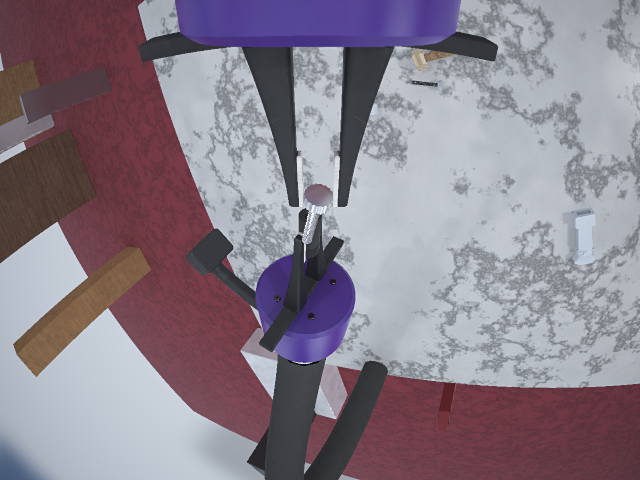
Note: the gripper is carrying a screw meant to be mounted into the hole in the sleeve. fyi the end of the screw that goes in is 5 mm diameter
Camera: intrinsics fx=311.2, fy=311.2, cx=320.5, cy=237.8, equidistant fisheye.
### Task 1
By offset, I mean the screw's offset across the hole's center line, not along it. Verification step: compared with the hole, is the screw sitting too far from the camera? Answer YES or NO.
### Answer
NO
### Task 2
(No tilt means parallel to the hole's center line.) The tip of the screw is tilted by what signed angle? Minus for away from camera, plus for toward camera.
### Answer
-7°
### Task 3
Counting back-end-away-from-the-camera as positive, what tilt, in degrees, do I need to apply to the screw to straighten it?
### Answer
7 degrees
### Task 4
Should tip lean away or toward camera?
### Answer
toward
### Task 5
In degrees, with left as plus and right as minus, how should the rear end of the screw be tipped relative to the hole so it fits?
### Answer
+7°
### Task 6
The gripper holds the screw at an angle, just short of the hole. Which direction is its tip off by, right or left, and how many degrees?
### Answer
Left, 7 degrees
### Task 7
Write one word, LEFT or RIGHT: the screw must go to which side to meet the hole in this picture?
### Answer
RIGHT
